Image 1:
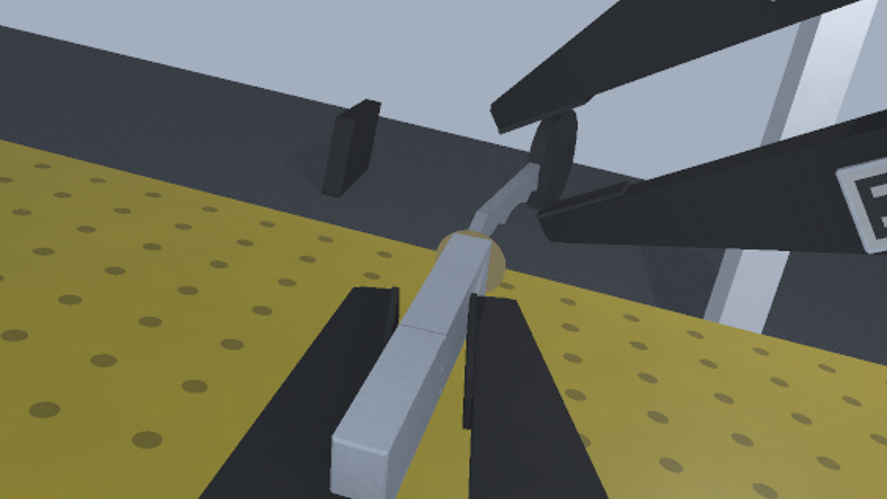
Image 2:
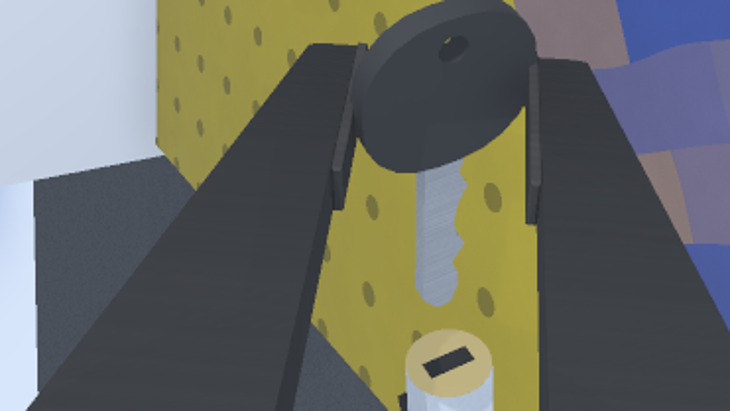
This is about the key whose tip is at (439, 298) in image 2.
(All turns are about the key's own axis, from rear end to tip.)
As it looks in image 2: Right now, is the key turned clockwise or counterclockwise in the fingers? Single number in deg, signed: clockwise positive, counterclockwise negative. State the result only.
-31.3
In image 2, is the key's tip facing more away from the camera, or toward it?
Away
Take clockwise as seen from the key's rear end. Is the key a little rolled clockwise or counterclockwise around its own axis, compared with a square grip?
Counterclockwise
